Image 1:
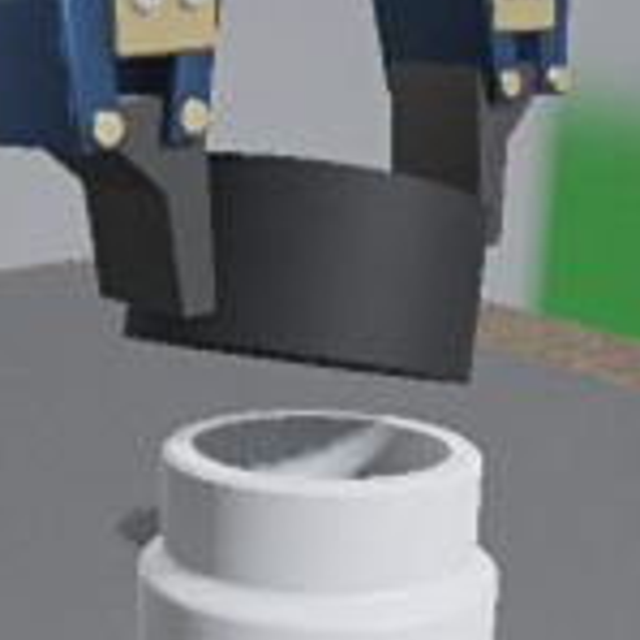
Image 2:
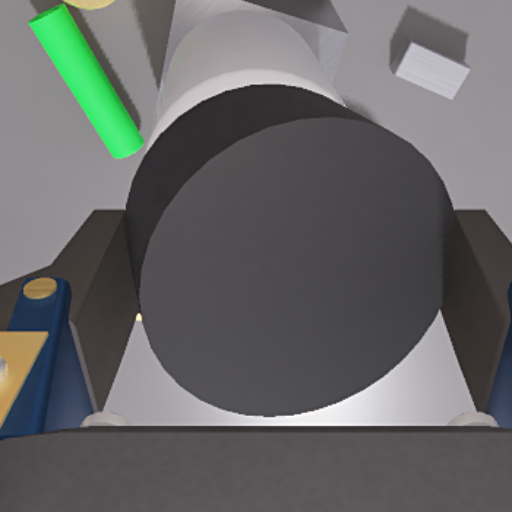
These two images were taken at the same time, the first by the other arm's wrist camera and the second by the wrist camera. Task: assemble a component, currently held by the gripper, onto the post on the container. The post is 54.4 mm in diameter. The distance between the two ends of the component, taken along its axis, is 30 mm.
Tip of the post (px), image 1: (321, 444)
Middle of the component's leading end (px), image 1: (295, 360)
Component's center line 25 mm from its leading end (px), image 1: (314, 215)
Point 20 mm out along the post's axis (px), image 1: (325, 327)
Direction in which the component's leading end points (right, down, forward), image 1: [-0.13, 0.99, 0.09]
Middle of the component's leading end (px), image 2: (264, 222)
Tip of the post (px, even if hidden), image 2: (263, 220)
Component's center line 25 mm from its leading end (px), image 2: (302, 273)
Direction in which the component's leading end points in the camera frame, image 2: [-0.32, -0.45, 0.84]
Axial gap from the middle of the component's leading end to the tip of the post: 13.6 mm
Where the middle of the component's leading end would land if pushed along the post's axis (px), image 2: (260, 196)
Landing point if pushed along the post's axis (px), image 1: (294, 437)

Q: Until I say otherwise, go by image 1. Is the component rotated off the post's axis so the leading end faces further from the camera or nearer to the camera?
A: Nearer

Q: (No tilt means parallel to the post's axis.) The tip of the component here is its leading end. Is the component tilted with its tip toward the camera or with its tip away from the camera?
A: It's tilted 12° with its tip toward the camera.

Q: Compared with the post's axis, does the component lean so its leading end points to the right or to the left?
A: Left

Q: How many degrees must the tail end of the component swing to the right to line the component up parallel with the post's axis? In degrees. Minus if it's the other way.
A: -6

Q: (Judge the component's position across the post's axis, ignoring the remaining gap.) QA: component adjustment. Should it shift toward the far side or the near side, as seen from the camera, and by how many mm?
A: Near side, 4.4 mm

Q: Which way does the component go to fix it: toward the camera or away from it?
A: Toward the camera, 4.4 mm.

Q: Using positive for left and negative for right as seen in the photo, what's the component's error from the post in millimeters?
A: +4.8 mm

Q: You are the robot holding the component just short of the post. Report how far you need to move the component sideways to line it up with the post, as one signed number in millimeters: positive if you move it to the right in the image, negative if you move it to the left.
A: +4.8 mm

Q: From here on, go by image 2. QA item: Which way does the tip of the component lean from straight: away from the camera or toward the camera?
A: The tip leans 3° away from the camera.

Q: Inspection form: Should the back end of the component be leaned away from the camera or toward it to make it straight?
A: The back end should be leaned 3° away from the camera.
